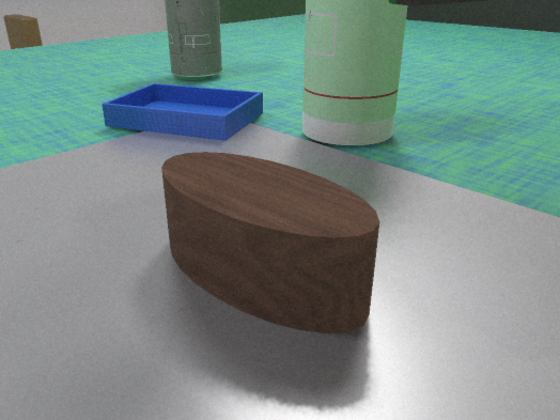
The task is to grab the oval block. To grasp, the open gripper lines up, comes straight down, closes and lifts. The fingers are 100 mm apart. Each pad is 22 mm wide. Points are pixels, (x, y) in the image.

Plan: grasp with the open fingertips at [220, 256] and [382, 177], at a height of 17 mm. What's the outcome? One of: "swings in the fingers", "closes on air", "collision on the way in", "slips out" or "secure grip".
collision on the way in
